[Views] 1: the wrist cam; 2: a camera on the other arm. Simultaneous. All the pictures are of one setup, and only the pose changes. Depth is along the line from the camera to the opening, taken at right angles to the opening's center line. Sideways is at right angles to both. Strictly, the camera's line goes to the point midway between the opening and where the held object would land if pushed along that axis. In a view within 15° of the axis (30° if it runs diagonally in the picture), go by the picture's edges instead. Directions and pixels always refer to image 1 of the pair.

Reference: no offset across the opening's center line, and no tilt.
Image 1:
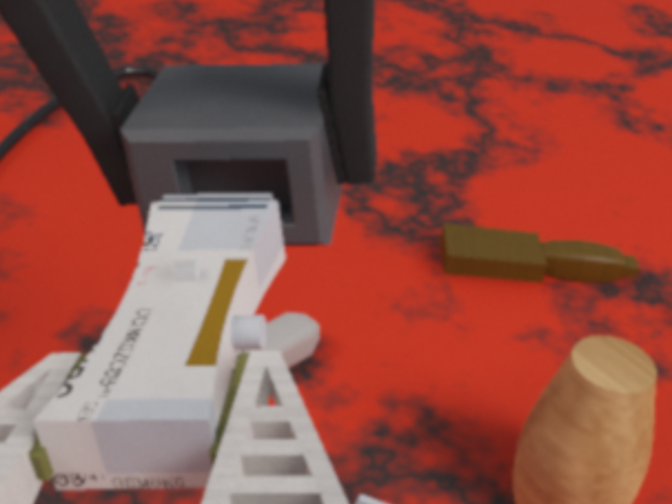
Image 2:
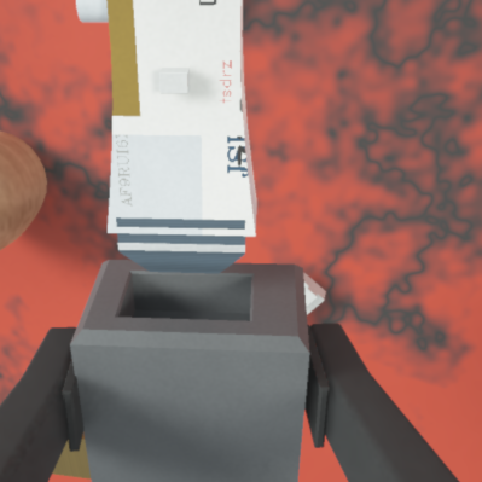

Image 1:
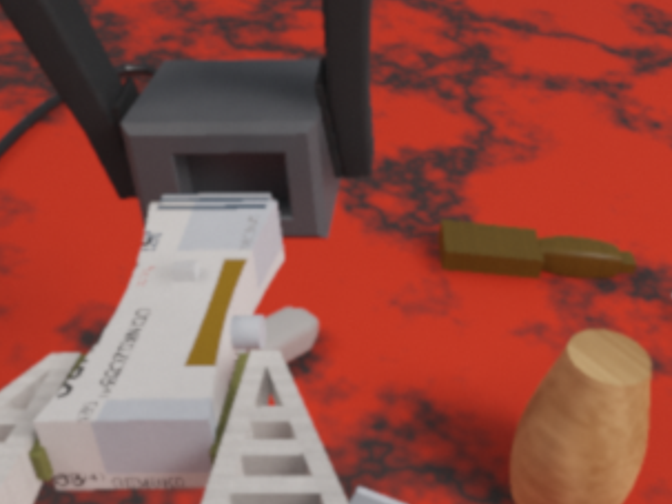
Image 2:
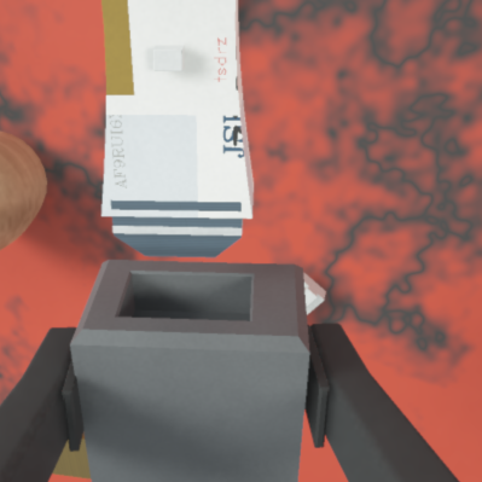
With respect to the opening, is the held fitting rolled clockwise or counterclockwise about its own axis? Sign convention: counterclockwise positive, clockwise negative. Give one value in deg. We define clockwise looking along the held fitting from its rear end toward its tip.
0.0
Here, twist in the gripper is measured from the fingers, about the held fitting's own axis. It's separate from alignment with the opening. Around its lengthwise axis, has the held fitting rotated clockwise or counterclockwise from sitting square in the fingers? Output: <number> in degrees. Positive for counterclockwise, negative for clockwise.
0.0
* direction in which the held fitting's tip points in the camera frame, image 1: [-0.01, -0.57, 0.82]
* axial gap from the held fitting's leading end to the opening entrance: 10.9 mm

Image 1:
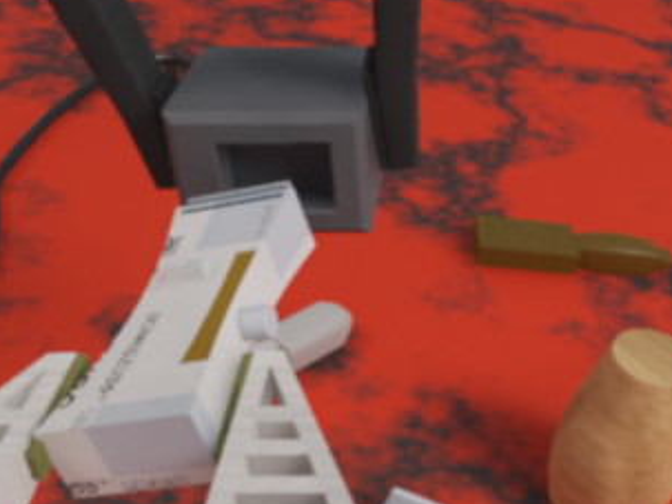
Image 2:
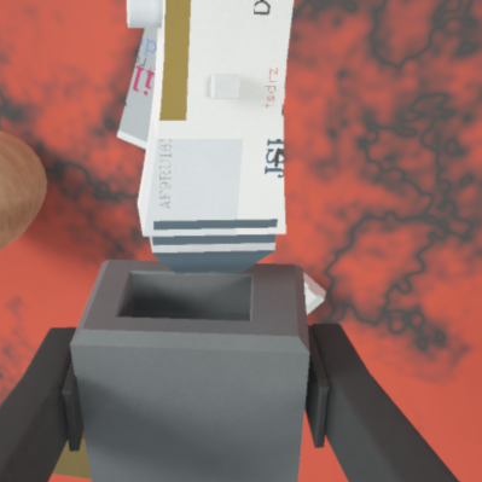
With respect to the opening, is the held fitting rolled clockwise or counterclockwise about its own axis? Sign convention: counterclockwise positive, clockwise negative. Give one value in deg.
12.9
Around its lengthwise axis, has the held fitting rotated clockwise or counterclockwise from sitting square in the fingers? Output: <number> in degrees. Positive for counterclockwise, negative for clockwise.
13.0
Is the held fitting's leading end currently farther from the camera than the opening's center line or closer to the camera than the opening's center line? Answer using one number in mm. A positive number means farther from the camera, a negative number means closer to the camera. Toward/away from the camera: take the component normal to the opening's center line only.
4.9
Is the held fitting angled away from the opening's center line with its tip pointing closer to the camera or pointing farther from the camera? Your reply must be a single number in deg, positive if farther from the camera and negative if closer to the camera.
-2.7
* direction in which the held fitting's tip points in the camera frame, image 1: [0.08, -0.59, 0.81]
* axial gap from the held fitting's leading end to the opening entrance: 5.5 mm

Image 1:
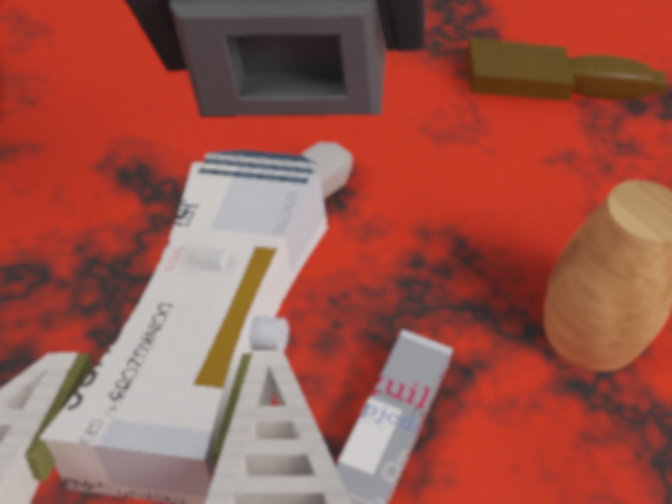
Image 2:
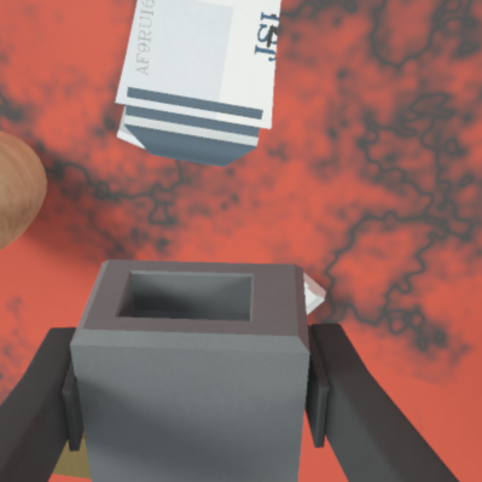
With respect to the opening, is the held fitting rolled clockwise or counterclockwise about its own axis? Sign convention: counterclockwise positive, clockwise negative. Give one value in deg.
0.0
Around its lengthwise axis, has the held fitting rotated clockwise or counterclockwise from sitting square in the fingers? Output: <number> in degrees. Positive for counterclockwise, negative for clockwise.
-0.2
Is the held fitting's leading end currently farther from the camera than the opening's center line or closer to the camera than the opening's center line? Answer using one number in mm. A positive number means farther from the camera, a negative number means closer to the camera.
6.3
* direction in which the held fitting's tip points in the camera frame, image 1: [0.15, -0.72, 0.68]
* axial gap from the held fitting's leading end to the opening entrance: 27.7 mm

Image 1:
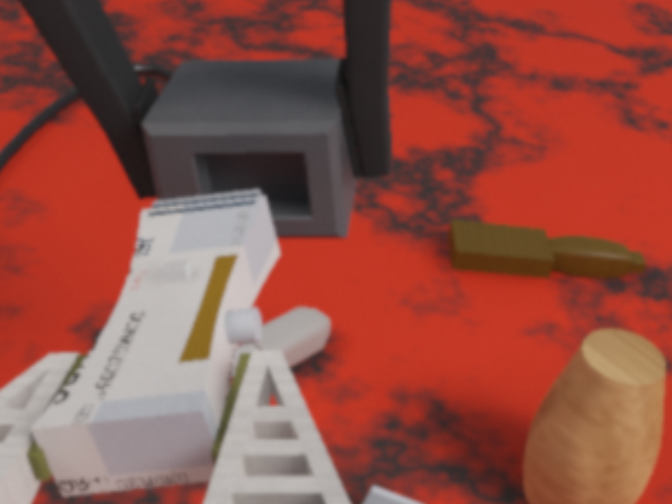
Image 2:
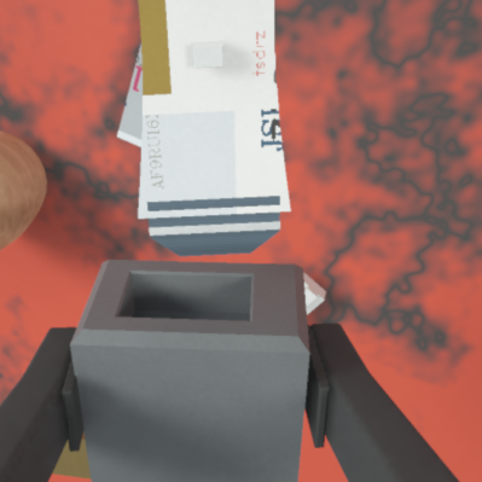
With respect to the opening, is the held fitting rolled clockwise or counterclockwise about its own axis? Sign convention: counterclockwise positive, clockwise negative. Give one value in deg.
5.8
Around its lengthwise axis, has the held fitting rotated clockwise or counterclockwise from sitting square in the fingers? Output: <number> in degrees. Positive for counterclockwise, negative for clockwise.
5.8
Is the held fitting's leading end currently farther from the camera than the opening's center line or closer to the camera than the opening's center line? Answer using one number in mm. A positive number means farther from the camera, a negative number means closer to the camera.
2.4
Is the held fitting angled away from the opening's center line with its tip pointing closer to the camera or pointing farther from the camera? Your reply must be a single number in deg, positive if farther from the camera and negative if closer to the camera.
0.8
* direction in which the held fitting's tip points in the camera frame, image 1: [-0.03, -0.56, 0.83]
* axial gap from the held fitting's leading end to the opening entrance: 11.6 mm

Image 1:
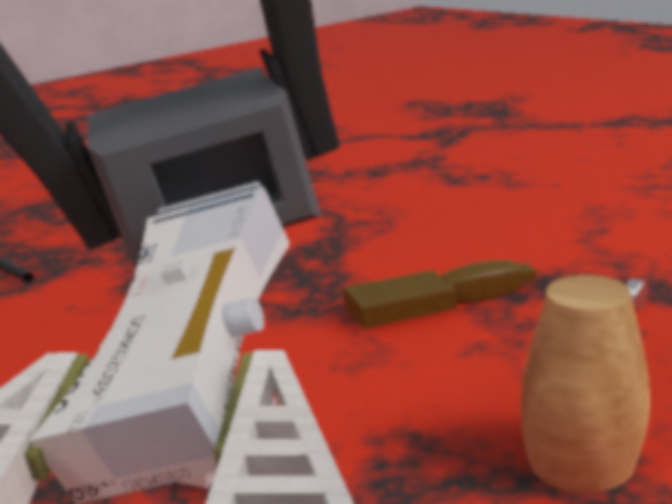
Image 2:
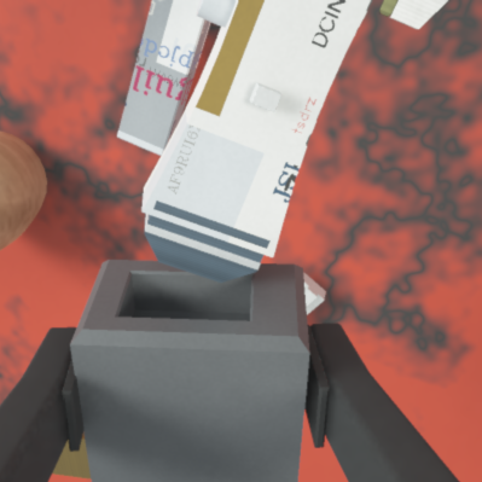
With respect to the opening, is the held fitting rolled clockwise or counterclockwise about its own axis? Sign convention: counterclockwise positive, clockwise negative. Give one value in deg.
6.1
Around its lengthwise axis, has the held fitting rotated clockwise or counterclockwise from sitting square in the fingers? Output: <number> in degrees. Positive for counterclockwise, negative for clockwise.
15.7
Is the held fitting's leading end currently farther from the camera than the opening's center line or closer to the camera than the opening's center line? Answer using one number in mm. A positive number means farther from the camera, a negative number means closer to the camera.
5.1
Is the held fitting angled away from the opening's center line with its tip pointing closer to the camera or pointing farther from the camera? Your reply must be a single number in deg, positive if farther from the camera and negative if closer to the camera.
-5.5
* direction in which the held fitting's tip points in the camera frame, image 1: [-0.01, -0.57, 0.82]
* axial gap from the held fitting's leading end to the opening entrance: 4.1 mm
